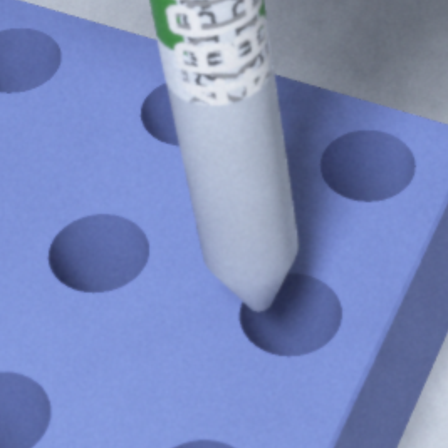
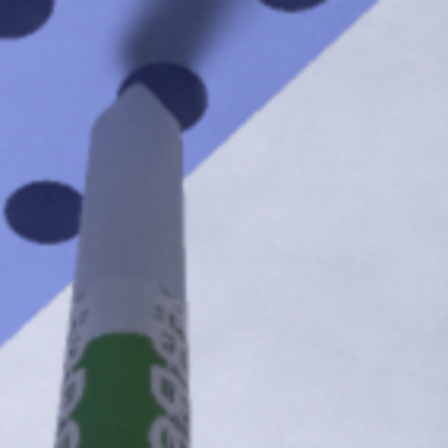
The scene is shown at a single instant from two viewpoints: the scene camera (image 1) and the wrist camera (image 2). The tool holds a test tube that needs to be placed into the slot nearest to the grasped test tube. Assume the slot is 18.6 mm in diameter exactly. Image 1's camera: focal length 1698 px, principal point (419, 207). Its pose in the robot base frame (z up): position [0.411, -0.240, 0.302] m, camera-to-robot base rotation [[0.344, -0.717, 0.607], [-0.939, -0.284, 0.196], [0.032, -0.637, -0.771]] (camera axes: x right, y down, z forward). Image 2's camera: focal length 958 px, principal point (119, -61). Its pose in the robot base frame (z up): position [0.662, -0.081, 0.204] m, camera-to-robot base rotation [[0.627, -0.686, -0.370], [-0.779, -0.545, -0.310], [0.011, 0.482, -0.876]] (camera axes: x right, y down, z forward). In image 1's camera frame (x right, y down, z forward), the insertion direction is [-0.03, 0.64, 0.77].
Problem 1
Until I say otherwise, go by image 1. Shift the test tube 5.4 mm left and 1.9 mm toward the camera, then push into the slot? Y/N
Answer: No. That move goes the wrong way. Swing the test tube's tail end 3.9 degrees right and 3.5 degrees toward the camera, pivoting on its leading end. Shift the test tube 5.4 mm right and 1.9 mm toward the camera. Then slide it straight in.
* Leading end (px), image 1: (259, 302)
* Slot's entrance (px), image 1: (290, 314)
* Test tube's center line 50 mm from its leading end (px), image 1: (224, 102)
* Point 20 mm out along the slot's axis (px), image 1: (287, 245)
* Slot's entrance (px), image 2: (162, 100)
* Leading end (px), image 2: (138, 92)
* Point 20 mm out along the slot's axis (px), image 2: (167, 170)
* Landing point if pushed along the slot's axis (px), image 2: (137, 88)
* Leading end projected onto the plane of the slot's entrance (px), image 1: (260, 307)
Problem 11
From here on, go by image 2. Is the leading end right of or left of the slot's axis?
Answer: Left
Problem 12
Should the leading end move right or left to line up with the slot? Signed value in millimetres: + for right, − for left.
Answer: +4.7
